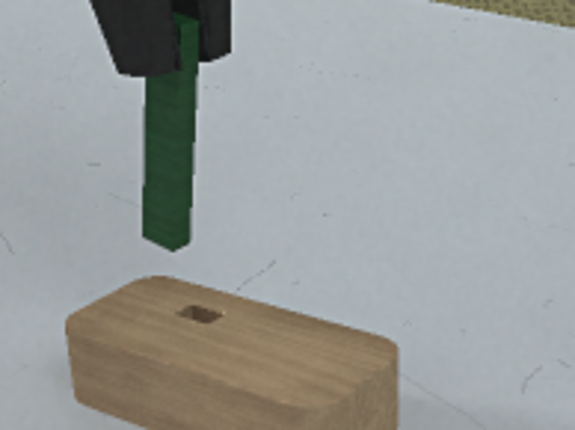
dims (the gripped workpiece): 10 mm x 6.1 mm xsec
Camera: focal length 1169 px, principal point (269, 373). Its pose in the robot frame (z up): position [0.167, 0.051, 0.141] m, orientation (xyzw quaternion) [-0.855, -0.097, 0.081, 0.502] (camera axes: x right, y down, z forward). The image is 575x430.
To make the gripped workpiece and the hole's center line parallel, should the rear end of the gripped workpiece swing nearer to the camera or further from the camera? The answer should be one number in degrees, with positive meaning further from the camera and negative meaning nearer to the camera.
6
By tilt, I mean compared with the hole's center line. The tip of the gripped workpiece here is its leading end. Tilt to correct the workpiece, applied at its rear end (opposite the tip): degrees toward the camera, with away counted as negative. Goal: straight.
-6°
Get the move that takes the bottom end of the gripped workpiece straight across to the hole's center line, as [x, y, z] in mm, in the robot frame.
[9.3, -6.5, 0.0]
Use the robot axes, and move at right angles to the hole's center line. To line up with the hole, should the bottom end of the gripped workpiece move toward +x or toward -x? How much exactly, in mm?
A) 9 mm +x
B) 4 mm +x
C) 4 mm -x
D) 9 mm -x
A
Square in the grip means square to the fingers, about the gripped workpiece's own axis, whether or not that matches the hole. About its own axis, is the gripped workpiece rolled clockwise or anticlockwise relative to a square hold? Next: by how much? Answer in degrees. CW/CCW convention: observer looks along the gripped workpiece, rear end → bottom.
Unclear from this view: somewhere between 11 degrees clockwise and 22 degrees anticlockwise. I'd look again from closer, or from another side.
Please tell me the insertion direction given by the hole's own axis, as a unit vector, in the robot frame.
[0.00, 0.00, -1.00]
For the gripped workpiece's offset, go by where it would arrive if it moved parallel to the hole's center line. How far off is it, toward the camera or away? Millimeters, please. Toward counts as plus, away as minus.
-9 mm
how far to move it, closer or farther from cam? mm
closer, 9 mm
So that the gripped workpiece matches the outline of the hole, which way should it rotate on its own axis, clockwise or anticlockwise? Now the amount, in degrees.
Can't tell exactly from this view: somewhere between 24 degrees clockwise and 9 degrees anticlockwise. I'd look again from closer, or from another side.
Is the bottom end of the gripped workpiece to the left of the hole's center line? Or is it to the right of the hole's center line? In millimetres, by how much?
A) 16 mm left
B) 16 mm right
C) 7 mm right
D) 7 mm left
D
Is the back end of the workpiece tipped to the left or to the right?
right
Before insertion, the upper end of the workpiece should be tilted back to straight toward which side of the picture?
Left
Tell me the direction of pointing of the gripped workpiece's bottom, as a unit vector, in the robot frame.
[-0.14, 0.07, -0.99]
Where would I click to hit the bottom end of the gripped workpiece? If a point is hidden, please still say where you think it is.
(166, 242)
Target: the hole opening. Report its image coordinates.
(199, 314)
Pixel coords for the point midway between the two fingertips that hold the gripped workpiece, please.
(175, 66)
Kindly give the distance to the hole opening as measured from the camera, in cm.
27.9 cm
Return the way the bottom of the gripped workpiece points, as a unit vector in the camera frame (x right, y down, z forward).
[-0.08, 0.82, 0.57]
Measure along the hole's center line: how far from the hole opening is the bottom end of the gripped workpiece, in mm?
15 mm
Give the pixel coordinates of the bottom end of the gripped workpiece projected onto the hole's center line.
(195, 255)
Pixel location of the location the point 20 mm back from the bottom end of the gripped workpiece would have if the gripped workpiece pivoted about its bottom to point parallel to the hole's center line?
(158, 161)
